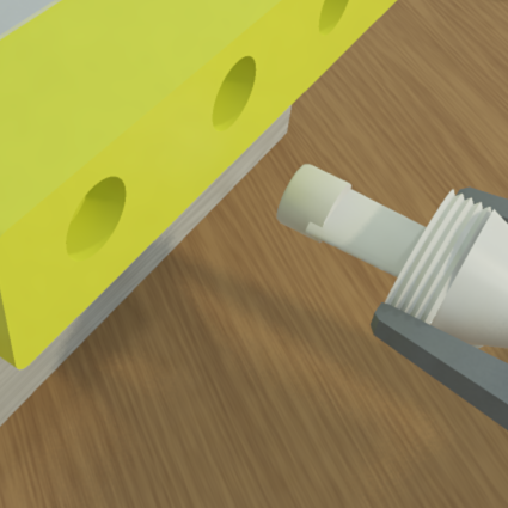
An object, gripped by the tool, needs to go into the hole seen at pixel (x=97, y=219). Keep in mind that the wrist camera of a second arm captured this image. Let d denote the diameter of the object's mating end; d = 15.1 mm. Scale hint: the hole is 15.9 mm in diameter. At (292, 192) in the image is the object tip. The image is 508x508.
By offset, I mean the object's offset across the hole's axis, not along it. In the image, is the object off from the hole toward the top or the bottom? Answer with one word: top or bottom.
top

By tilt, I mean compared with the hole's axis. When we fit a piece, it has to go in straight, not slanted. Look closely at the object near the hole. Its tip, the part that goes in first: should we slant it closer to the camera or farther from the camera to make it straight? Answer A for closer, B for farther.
B

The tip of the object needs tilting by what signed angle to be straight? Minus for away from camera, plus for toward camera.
-3°

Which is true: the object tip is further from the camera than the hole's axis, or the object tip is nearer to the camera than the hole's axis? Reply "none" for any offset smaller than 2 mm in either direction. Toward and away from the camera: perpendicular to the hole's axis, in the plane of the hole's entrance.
further

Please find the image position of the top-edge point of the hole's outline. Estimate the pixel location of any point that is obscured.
(118, 177)

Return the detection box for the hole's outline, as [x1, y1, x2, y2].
[66, 176, 125, 260]

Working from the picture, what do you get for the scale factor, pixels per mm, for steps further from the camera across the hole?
2.8

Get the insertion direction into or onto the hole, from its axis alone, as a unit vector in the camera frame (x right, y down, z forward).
[-0.81, -0.45, 0.38]

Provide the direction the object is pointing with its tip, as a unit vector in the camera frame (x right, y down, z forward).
[-0.83, -0.46, 0.33]

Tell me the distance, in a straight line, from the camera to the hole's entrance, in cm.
13.7 cm

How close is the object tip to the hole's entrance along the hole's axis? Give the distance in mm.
10.0 mm

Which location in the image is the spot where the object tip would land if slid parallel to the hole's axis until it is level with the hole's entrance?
(255, 174)

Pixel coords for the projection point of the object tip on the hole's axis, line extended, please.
(144, 245)
